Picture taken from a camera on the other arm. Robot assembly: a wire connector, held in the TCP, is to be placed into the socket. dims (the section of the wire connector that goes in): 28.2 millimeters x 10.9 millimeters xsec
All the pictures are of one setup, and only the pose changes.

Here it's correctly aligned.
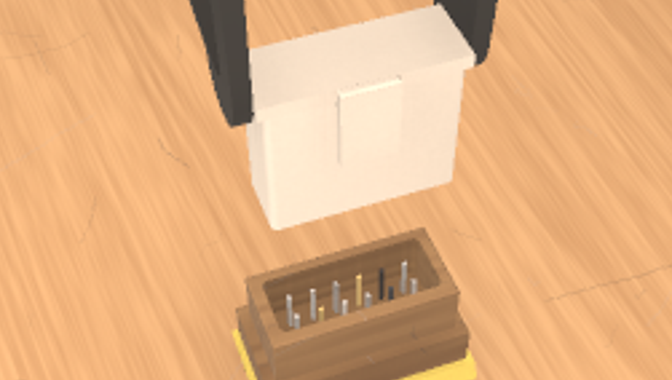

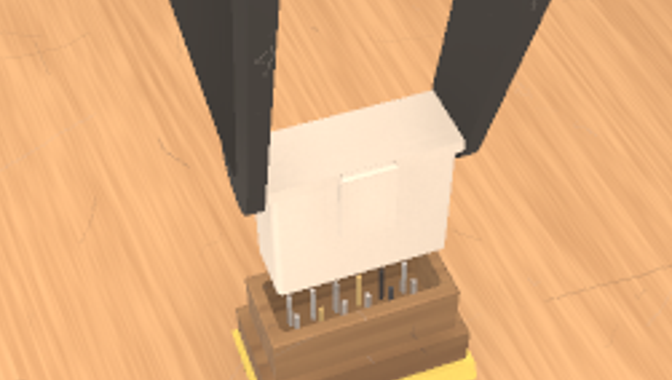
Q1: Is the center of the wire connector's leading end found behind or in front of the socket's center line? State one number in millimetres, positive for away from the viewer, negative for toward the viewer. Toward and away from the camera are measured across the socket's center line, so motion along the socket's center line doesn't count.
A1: 0.0
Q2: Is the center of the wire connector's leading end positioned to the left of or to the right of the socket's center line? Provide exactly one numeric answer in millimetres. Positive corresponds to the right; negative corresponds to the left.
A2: 0.0
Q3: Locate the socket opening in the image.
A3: [351, 283]
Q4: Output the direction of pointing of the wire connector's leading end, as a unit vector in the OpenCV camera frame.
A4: [0.01, 0.60, 0.80]

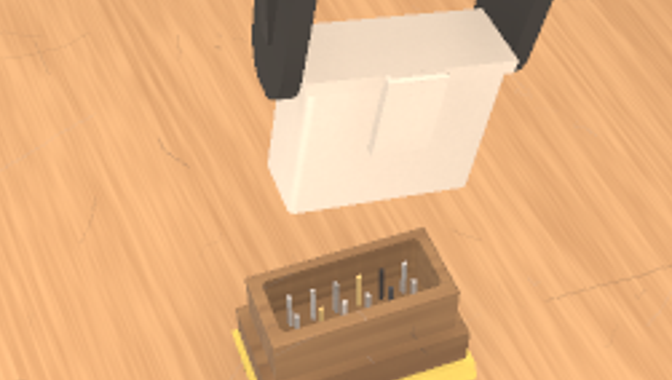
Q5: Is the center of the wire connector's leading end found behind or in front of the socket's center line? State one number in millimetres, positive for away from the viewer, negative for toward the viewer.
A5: 0.2
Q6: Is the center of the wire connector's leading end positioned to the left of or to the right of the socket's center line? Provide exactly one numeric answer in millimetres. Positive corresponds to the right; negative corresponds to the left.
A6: 2.3
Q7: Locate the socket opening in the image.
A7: [351, 283]
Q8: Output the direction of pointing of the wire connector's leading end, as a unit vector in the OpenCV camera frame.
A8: [-0.16, 0.62, 0.77]

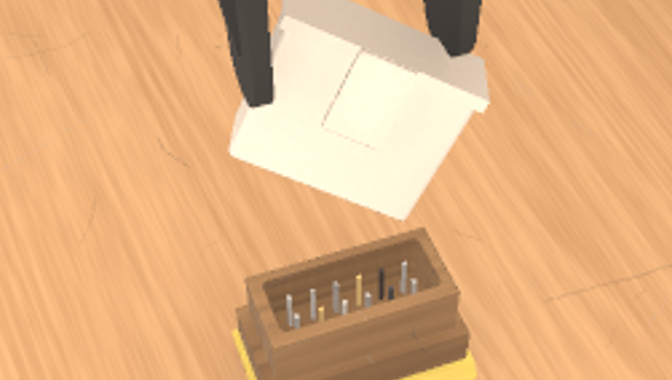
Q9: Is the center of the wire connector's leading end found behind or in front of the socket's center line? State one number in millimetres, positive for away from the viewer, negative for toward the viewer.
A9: 2.2
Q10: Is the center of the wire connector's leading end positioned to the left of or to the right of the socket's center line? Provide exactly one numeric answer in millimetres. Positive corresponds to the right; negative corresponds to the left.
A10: -4.7
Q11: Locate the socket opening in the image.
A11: [351, 283]
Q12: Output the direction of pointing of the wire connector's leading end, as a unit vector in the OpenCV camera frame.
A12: [-0.41, 0.66, 0.63]

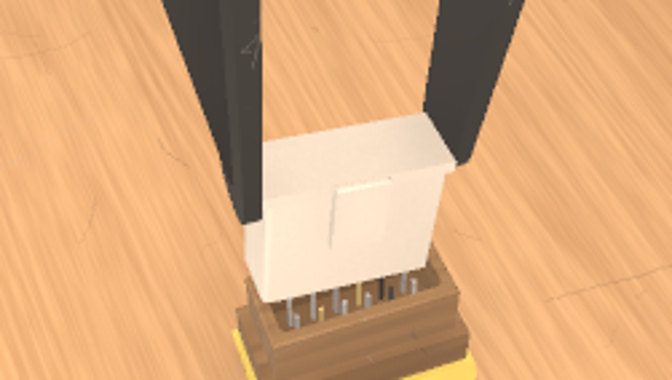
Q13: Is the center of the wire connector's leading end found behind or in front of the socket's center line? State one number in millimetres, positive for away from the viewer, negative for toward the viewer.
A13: 0.3
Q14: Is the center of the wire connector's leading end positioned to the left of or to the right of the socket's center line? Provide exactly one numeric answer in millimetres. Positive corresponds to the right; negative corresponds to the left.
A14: -2.6
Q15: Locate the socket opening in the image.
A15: [351, 283]
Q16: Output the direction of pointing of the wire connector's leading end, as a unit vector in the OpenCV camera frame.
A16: [-0.08, 0.63, 0.77]

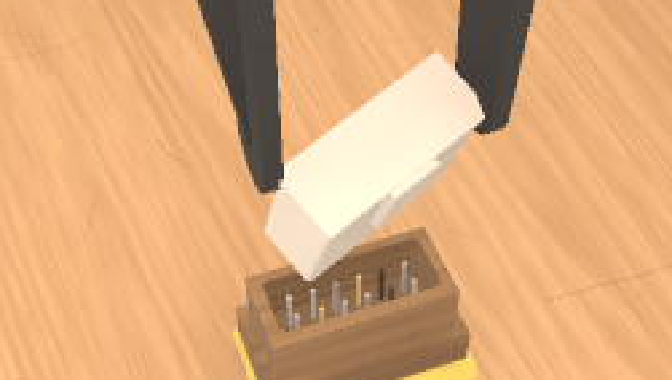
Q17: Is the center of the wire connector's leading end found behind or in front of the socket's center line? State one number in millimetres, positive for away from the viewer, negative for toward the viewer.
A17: 2.2
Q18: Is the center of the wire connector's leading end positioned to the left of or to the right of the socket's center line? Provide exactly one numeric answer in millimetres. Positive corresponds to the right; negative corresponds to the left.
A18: 0.2
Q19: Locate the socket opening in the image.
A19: [351, 283]
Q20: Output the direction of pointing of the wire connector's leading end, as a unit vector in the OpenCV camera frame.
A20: [-0.17, 0.25, 0.95]

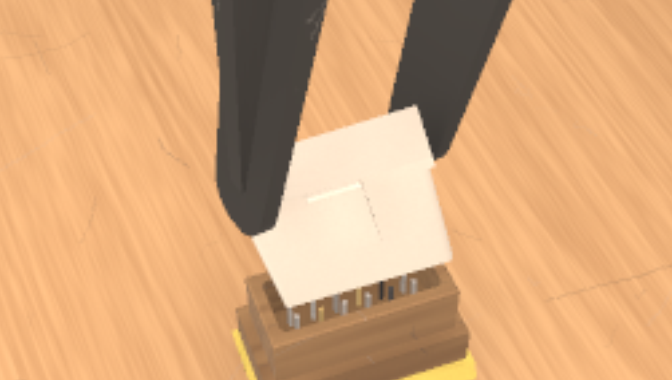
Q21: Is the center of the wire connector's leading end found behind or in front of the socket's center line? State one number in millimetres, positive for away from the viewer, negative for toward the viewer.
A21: 0.6
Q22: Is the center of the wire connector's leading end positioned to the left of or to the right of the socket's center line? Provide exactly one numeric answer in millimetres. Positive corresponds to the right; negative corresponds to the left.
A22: 2.0
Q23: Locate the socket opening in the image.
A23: [351, 283]
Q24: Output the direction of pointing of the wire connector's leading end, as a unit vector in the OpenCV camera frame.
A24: [0.25, 0.58, 0.77]

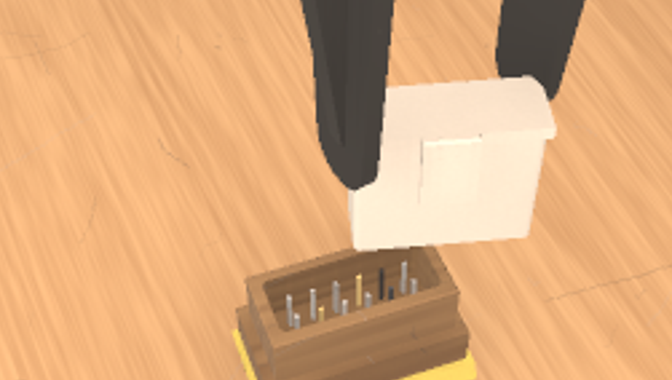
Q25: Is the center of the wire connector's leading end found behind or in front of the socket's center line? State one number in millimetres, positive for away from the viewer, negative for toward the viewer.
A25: 6.1
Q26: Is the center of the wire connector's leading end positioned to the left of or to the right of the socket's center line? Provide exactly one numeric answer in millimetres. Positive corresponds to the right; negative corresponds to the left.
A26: 13.5
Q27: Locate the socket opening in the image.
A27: [351, 283]
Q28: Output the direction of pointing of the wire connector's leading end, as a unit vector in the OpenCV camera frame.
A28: [0.02, 0.61, 0.79]
